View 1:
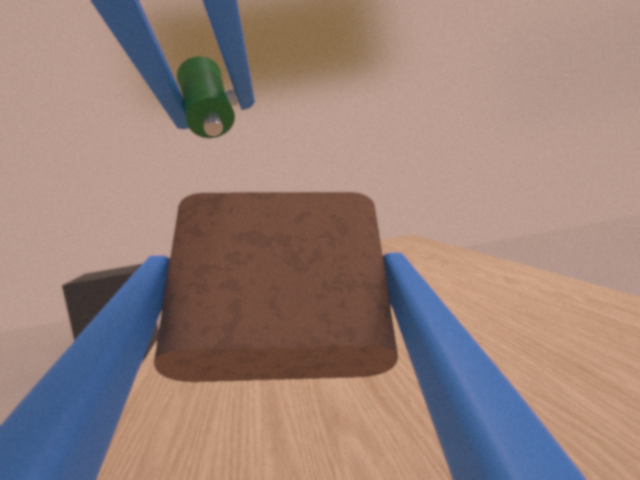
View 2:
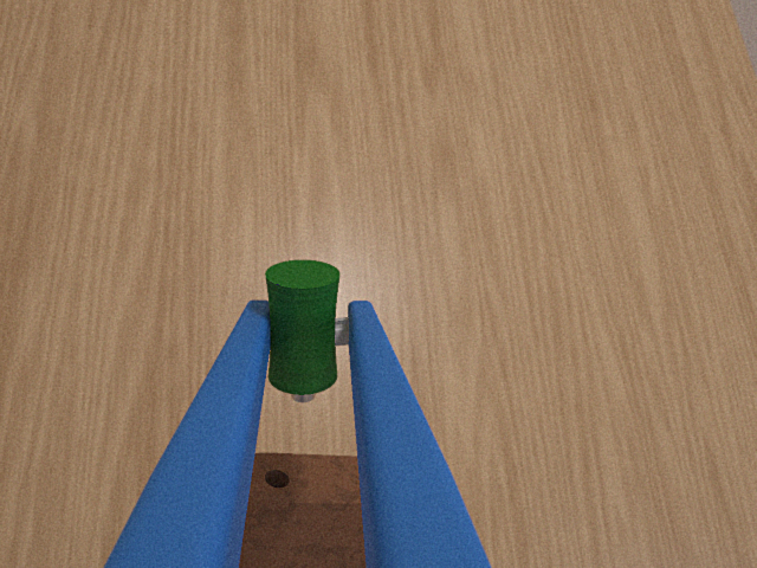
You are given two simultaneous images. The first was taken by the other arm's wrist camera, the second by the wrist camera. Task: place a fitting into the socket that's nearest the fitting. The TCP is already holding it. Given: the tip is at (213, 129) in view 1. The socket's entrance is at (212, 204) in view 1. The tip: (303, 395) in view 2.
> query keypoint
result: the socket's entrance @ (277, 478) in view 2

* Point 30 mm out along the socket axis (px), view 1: (218, 138)
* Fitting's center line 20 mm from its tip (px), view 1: (204, 95)
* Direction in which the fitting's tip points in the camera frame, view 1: [0.29, 0.73, -0.61]
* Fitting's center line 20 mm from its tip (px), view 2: (303, 323)
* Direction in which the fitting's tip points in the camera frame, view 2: [-0.05, 0.92, 0.40]
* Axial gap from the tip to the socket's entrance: 3.01 cm
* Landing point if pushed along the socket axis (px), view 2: (274, 490)
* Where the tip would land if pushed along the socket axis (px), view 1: (206, 194)
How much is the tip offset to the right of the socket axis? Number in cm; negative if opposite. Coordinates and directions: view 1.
-0.20
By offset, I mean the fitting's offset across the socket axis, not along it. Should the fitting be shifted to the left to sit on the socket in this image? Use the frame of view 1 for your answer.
No
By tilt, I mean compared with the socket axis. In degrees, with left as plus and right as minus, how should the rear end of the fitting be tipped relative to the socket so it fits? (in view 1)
-13°
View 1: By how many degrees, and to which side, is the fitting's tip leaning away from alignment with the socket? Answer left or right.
13 degrees, right
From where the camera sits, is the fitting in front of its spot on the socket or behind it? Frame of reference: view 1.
in front
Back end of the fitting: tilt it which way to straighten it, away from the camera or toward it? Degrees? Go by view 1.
Toward the camera, 5°
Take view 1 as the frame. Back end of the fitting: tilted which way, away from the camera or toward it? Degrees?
Away from the camera, 5°
